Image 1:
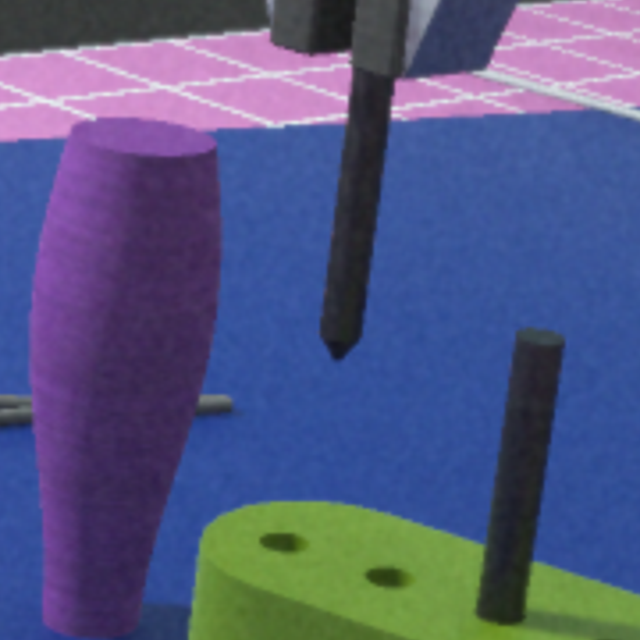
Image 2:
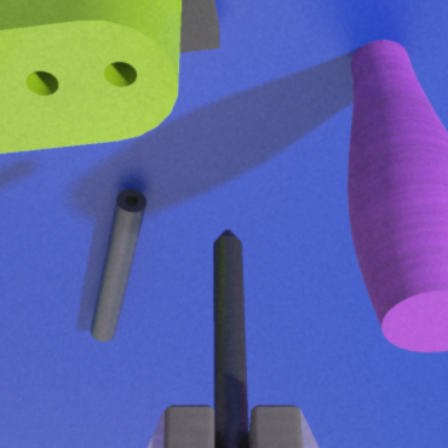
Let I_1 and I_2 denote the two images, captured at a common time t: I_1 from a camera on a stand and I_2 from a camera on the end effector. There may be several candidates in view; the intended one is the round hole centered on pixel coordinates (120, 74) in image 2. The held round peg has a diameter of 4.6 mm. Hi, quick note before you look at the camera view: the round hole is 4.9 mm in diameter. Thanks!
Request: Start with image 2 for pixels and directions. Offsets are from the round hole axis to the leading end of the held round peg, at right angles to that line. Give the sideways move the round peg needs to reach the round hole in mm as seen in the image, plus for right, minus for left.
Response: -17.2 mm
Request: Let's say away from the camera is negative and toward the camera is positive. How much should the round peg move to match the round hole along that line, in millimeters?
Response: +24.3 mm
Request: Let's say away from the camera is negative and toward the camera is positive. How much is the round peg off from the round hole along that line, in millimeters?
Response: -24.3 mm
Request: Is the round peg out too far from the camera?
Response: Yes
